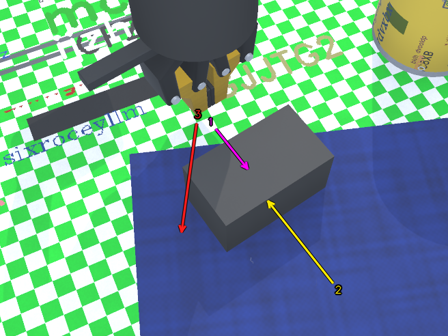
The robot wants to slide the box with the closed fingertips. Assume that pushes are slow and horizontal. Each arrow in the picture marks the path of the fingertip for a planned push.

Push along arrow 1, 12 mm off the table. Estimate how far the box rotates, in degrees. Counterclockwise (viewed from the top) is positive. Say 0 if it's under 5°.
0
